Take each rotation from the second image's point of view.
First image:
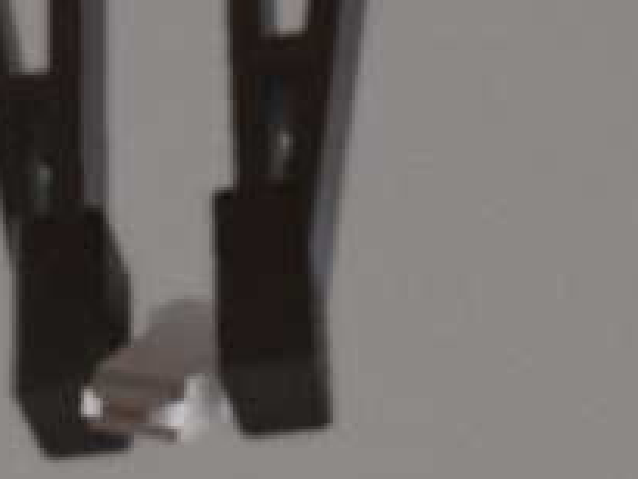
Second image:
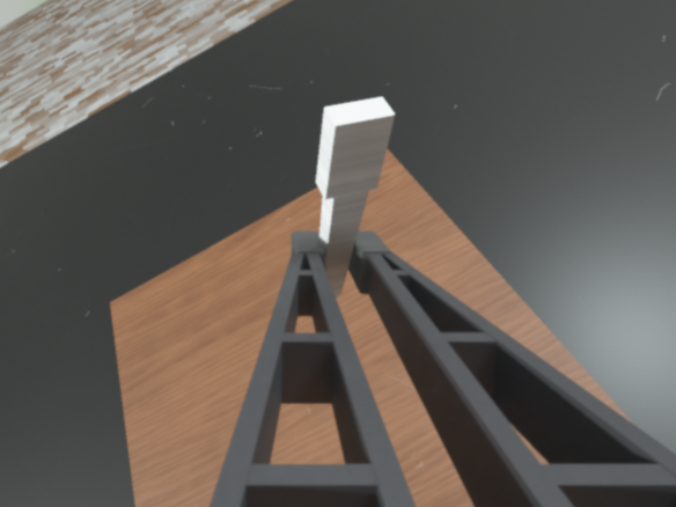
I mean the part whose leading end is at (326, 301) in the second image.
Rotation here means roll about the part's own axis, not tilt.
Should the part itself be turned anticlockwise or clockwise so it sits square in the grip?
clockwise
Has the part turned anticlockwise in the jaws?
yes
